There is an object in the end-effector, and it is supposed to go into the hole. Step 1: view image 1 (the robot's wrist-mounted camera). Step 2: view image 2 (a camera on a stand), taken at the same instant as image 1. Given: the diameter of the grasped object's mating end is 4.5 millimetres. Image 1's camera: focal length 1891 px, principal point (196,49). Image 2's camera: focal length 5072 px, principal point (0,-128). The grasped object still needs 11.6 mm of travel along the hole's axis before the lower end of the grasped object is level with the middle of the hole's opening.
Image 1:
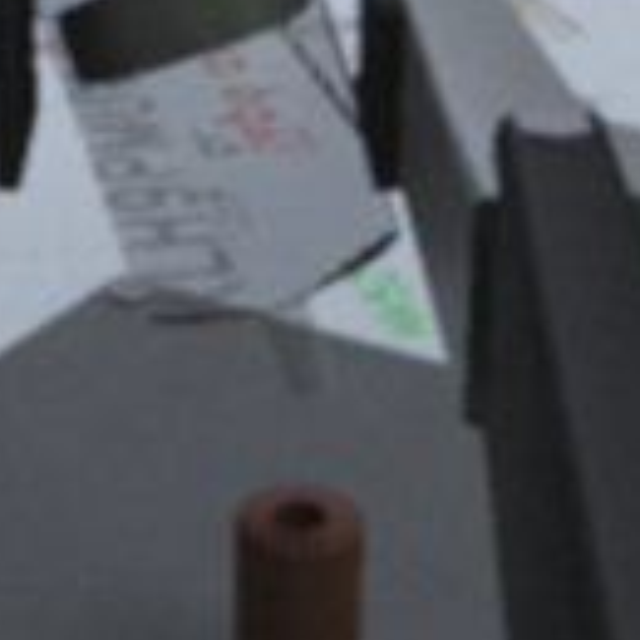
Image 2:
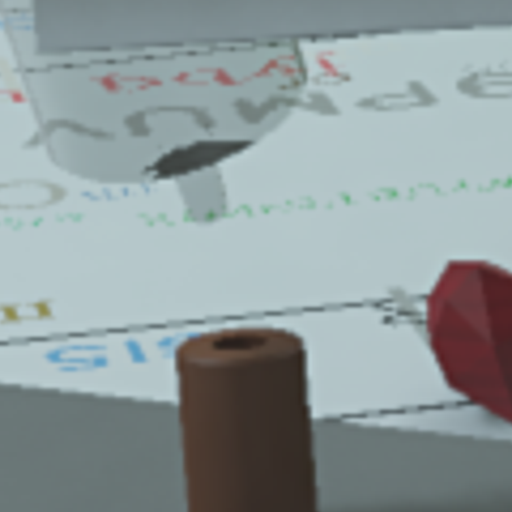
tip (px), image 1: (312,389)
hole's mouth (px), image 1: (299,515)
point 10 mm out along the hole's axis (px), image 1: (301,415)
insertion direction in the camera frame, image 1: [0.00, 0.95, 0.31]
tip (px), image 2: (209,212)
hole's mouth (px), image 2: (239,342)
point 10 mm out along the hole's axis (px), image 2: (230,232)
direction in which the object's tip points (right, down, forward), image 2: [0.28, 0.85, 0.45]
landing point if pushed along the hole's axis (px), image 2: (220,341)
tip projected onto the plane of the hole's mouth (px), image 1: (309,504)
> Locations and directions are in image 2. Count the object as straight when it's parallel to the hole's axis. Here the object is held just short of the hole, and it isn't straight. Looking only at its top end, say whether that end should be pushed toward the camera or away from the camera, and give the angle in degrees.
Away from the camera, 18°
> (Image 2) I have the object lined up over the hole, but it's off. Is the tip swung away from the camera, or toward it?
Away from the camera.
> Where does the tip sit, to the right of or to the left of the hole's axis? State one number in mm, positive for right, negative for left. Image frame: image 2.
-1.7
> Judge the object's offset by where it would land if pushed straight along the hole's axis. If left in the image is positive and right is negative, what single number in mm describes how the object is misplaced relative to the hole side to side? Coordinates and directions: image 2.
+1.7 mm
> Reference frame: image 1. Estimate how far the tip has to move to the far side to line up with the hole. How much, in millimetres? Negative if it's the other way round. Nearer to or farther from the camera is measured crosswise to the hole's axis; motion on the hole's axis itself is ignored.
-1.8
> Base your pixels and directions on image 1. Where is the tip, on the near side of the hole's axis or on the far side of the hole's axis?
far side
